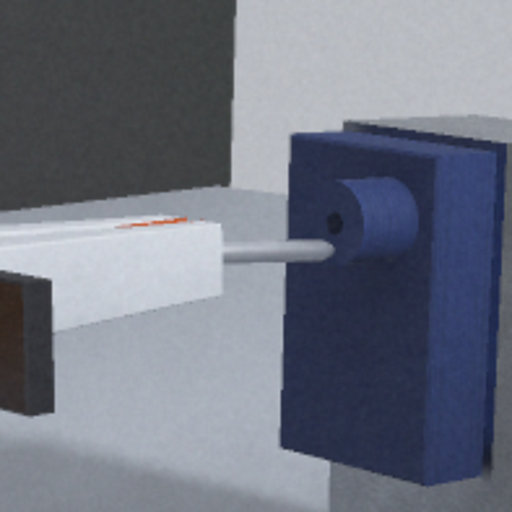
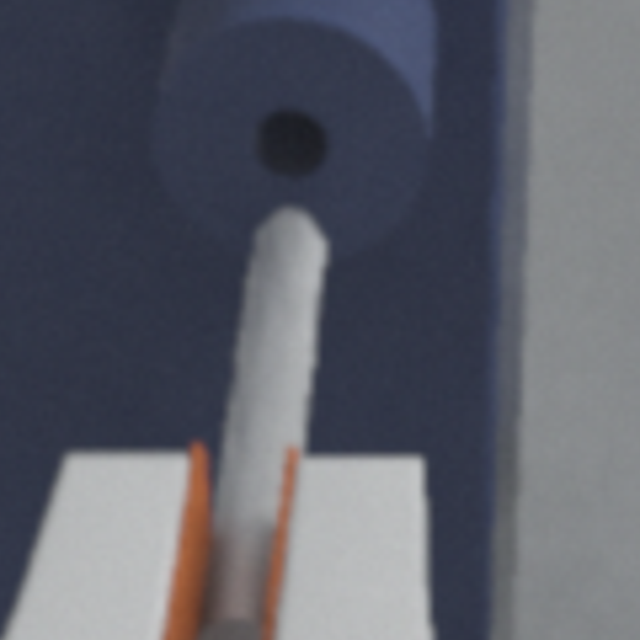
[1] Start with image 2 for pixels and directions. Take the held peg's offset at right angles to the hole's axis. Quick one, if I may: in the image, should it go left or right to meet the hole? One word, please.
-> left

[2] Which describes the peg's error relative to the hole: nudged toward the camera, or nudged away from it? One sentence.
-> It's nudged away from the camera.

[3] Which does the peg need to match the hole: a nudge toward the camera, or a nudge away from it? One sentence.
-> It needs a nudge toward the camera.

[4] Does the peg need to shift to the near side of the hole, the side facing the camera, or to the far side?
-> near

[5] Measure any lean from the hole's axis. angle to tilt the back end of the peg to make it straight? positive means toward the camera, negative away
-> -3°

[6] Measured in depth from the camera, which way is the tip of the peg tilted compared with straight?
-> Away from the camera
